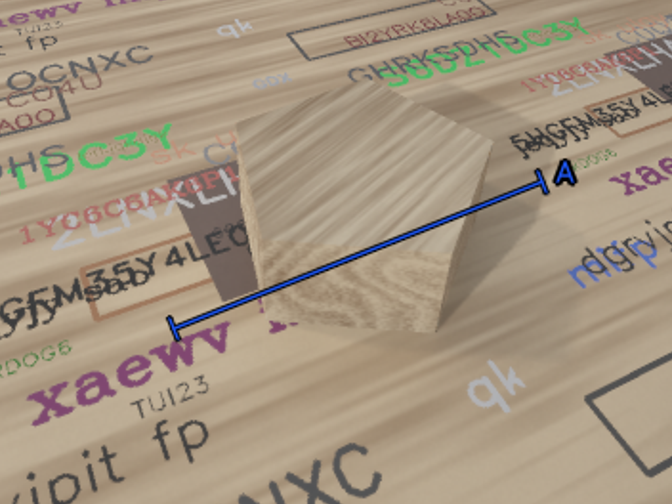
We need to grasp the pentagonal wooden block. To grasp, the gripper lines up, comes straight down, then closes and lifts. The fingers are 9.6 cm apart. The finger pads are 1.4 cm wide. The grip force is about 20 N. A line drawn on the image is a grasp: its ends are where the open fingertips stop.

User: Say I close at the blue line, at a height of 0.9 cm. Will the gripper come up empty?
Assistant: No
